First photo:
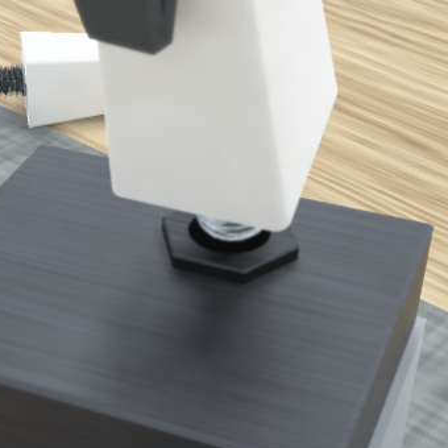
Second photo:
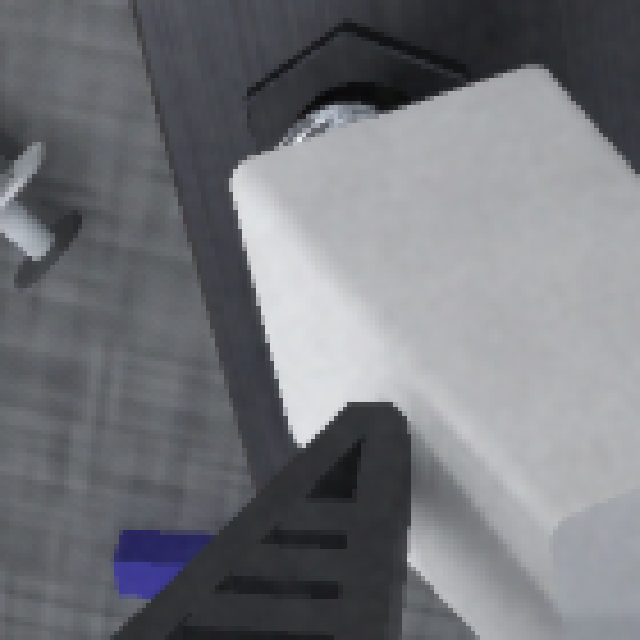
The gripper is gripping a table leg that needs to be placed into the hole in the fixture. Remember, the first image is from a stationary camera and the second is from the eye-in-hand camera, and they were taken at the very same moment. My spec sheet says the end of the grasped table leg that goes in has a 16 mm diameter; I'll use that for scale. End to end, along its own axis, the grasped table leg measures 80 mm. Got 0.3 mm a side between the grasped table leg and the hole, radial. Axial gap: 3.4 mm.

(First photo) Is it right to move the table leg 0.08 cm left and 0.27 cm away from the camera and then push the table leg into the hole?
Not yet. That move goes the wrong way. Swing the table leg's tail end 7 deg right and 25 deg away from the camera, pivoting on its leading end. Shift the table leg 0.08 cm left and 0.27 cm towards the camera. Then guide it straight in.
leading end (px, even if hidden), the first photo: (234, 209)
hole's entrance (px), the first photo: (229, 230)
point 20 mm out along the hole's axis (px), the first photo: (235, 142)
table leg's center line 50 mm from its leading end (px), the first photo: (211, 44)
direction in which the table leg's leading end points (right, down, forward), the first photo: [0.21, 0.47, 0.86]
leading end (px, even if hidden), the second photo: (337, 165)
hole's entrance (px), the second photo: (364, 148)
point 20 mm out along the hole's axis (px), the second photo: (348, 244)
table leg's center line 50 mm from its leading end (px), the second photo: (534, 389)
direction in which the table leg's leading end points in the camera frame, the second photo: [-0.43, -0.33, 0.84]
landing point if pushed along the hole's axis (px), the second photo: (340, 150)
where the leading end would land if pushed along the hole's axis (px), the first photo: (233, 223)
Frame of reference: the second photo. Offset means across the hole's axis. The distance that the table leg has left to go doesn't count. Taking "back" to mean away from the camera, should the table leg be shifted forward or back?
forward
